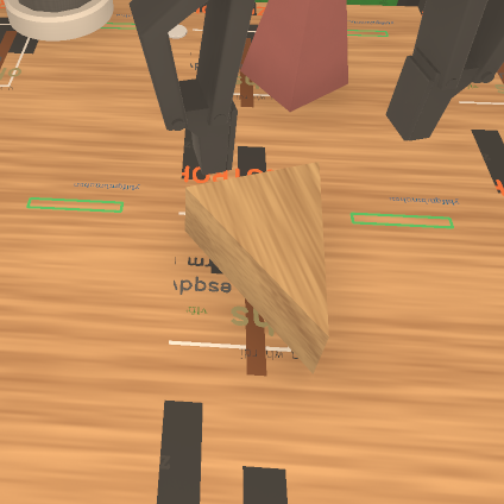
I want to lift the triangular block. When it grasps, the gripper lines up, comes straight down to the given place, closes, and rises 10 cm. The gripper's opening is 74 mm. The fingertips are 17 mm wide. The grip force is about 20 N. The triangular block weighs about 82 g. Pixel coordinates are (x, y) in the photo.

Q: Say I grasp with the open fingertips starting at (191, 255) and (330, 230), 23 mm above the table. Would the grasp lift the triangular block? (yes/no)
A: yes
